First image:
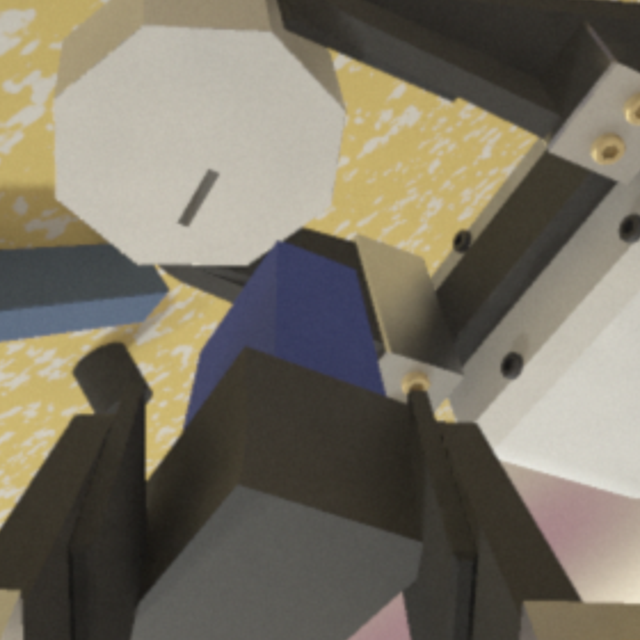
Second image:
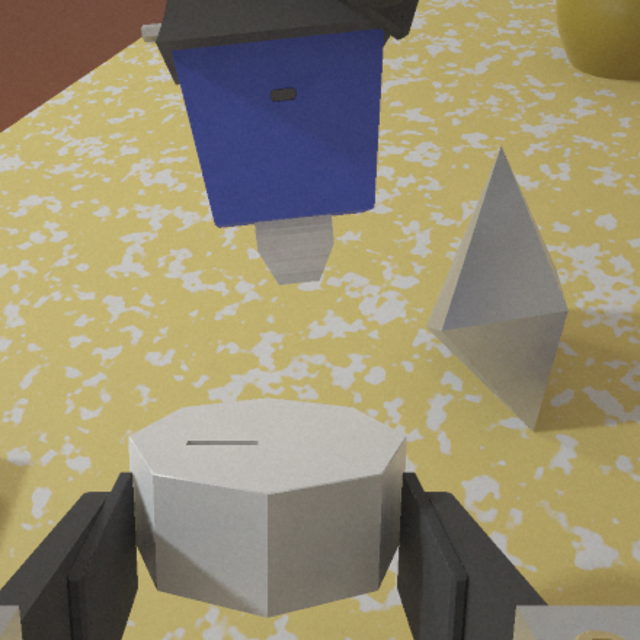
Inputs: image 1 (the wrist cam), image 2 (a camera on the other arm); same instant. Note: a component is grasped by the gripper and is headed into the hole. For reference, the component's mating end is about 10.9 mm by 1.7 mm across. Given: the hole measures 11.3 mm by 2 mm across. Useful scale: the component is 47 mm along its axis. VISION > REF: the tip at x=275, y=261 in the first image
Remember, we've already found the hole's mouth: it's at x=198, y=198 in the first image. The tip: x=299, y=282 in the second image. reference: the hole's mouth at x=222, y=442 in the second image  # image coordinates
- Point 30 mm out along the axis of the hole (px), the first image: x=205, y=333
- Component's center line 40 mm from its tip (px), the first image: x=269, y=532
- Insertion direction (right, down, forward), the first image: [-0.09, -0.59, 0.80]
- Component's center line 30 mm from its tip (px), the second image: x=277, y=66
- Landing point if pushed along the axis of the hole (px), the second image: x=297, y=452
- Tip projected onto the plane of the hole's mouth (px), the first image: x=260, y=151

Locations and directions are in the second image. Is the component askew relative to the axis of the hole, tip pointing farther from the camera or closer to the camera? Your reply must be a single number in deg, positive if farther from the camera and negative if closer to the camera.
-4

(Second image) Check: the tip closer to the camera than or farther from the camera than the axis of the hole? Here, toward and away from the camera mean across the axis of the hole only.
Closer

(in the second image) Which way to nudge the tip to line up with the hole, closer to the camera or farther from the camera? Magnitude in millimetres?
Farther, 4.8 mm

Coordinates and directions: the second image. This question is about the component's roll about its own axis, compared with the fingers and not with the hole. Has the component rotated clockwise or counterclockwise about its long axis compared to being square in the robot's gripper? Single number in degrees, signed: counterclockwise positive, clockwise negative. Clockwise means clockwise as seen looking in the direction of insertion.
-26
